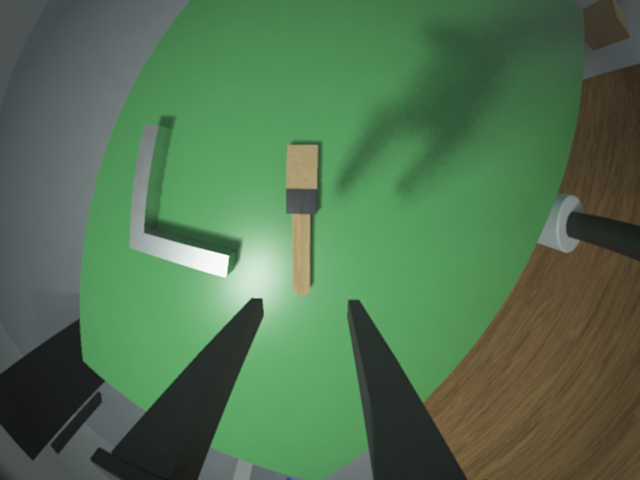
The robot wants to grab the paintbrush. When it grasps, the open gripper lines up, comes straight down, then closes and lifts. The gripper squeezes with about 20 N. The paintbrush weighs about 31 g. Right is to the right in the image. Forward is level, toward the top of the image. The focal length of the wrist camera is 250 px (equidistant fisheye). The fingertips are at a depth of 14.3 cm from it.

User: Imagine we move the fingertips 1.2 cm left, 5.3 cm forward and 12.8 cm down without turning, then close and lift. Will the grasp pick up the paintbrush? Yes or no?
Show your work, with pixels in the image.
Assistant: Open fingertips: [277, 203] and [324, 203]
Their height above the table: 0.6 cm
Way in: clear.
The fingers overlap it by 0.7 cm from their tips.
Width at the pads: 3.0 cm
Once gripped, the pads press on it head-on.
Weight: about 31 g
Center of mass: [301, 214], 1.0 cm horizontally from the middle of where it's gripped
The pads can hold that.
Answer: Yes

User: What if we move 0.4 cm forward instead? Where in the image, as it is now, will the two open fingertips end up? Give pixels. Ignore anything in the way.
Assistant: [262, 300] and [347, 302]

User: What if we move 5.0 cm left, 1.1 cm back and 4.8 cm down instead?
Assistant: [219, 288] and [278, 291]

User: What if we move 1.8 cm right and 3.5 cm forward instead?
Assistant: [291, 250] and [381, 251]

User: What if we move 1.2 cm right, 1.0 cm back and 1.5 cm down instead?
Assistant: [287, 310] and [363, 311]
